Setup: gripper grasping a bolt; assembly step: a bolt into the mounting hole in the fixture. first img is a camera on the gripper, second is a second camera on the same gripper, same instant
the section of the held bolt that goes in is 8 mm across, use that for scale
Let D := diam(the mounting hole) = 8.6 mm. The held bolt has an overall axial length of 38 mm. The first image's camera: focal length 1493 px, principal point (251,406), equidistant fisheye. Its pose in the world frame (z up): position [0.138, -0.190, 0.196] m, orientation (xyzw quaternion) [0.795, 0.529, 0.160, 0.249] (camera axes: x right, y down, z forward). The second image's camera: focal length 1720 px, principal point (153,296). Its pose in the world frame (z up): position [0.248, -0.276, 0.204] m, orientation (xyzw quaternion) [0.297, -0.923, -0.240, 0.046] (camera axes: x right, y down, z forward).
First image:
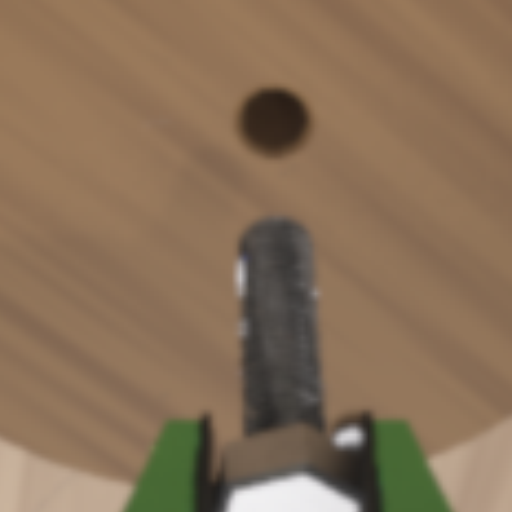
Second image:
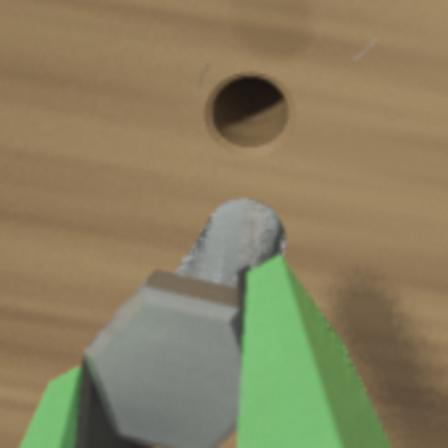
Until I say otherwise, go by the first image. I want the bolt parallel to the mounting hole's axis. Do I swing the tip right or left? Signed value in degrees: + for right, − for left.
1
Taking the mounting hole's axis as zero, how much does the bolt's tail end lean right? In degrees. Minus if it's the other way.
1
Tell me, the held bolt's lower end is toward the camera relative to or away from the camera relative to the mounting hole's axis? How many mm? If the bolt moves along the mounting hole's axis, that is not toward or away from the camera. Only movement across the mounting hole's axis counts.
Away, 0.3 mm
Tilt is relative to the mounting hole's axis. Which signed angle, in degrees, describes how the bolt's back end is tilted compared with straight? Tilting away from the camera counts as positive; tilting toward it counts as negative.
+12°
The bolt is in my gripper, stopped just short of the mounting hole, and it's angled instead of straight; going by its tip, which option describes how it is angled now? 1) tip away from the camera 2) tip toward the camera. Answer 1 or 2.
2
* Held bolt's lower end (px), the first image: (275,242)
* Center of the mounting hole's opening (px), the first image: (274,121)
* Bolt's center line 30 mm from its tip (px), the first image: (285,457)
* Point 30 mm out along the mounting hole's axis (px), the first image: (275,234)
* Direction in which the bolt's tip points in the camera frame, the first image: [-0.02, -0.73, 0.69]
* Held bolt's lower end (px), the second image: (245,237)
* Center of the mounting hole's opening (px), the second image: (250,115)
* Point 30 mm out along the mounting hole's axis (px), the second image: (247,233)
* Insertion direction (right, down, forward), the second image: [0.06, -0.47, 0.88]
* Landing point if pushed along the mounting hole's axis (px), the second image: (248,113)
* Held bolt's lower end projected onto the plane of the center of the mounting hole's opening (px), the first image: (274,123)
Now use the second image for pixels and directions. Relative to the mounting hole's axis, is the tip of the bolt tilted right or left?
Right
